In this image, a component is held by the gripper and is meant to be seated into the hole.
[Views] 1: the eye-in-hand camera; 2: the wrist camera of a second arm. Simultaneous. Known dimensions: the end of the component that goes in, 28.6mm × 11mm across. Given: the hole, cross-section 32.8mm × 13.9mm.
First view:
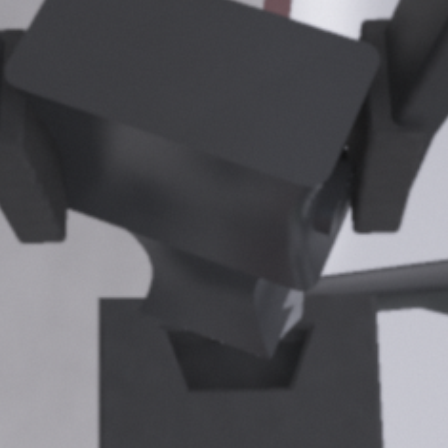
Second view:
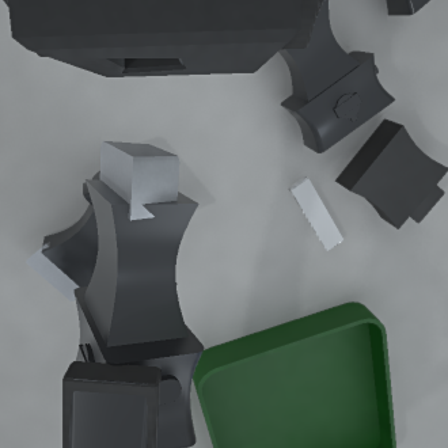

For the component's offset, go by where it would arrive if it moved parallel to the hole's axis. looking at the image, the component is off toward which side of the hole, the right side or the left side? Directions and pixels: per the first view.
the left side
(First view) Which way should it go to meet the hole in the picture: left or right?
Right
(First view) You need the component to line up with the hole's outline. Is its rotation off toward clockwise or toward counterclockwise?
It's off toward clockwise.
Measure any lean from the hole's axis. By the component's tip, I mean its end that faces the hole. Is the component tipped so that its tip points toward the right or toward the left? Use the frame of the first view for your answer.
Its tip points toward the right.
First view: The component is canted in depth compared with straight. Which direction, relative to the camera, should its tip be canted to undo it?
Away from the camera
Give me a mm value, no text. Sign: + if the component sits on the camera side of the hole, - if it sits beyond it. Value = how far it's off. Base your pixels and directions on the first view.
-3
